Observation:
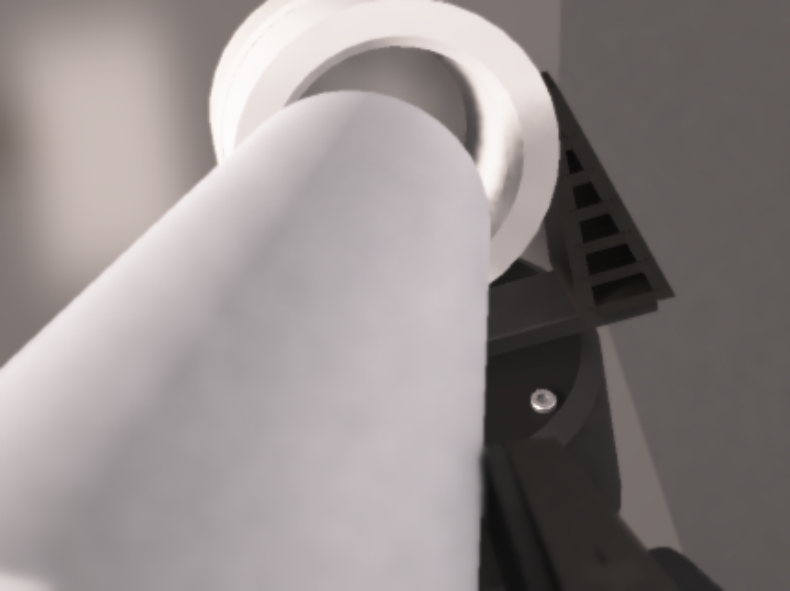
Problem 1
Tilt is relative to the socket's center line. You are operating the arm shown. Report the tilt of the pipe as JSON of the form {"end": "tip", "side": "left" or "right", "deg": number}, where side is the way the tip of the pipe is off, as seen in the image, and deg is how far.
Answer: {"end": "tip", "side": "right", "deg": 19}

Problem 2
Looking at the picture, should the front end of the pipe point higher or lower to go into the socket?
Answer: lower

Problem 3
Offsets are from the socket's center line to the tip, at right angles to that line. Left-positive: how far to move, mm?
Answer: -10.9 mm

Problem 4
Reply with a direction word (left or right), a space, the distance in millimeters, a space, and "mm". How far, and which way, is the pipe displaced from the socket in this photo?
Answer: left 10.9 mm

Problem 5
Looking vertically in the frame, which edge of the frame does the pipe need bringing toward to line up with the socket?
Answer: The top edge

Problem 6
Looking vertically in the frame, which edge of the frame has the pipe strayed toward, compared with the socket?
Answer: The bottom edge

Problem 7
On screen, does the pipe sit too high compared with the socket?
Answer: No
